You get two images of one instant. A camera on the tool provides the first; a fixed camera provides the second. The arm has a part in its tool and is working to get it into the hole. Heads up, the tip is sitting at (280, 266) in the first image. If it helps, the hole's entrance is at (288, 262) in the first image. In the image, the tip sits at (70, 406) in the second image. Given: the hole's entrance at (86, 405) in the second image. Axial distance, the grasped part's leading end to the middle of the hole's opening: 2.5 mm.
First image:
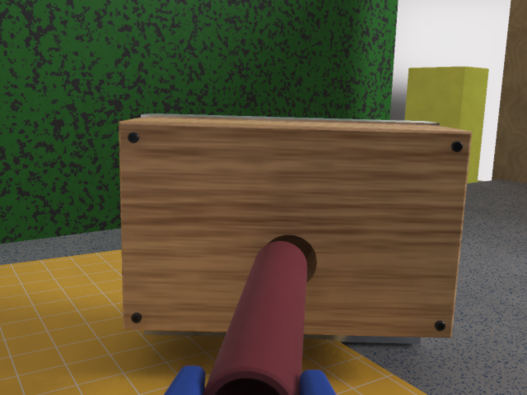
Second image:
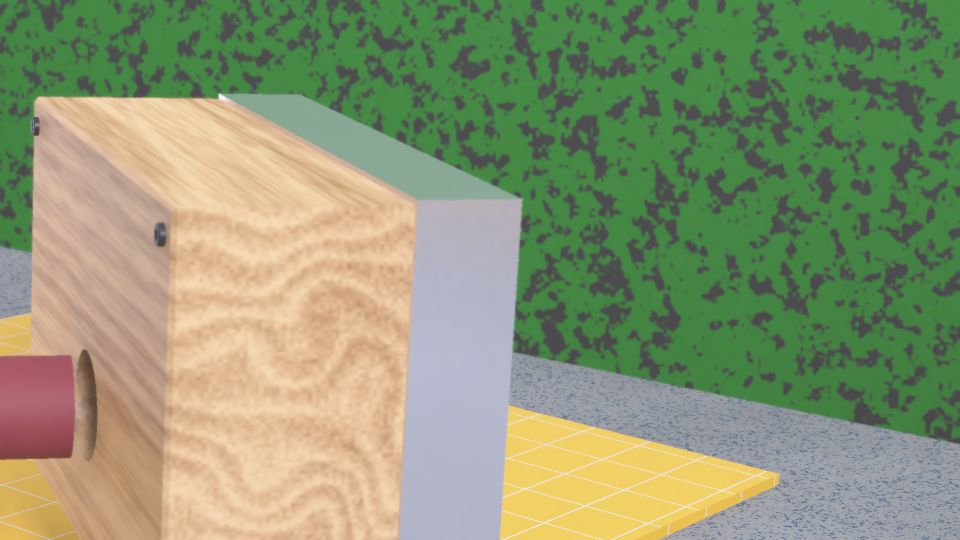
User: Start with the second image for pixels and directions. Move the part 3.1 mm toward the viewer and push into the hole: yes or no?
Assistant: No. Swing the part's back end 5 degrees toward the viewer, pivoting on its tip. Then make that move, and push it straight in.
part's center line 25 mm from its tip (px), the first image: (275, 290)
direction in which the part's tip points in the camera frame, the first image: [0.10, -0.18, 0.98]
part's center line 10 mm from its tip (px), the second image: (16, 407)
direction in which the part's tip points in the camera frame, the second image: [0.96, 0.00, 0.28]
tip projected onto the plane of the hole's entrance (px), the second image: (83, 405)
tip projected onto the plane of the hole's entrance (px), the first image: (280, 264)
